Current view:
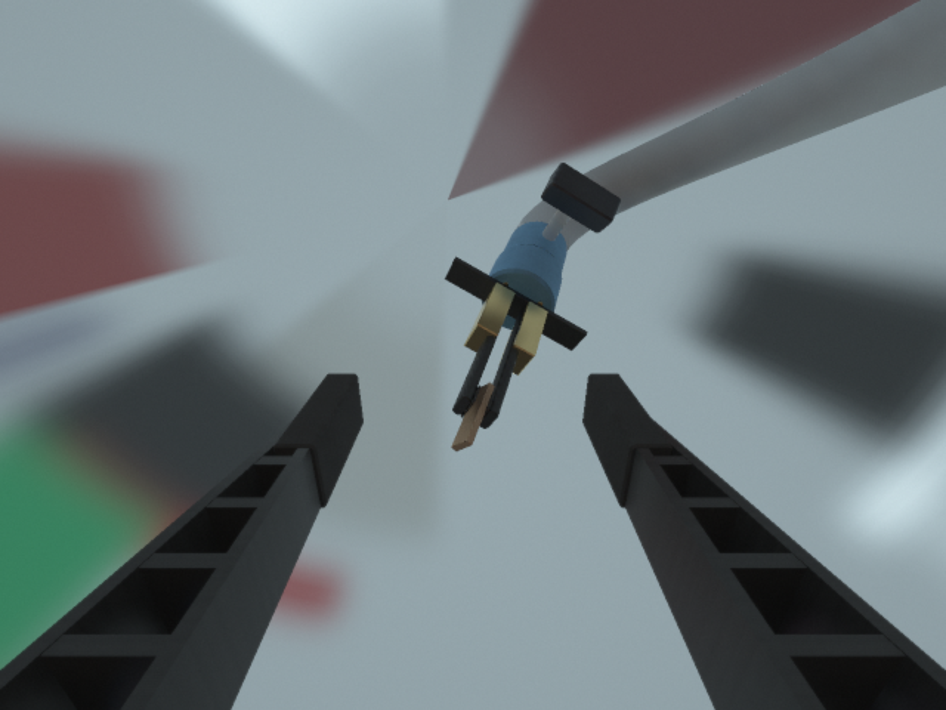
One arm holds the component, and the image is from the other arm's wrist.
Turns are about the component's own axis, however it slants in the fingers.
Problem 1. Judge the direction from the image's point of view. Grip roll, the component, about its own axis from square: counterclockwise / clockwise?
clockwise
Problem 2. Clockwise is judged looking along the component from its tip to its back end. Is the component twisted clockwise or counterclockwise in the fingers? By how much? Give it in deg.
clockwise, 18°
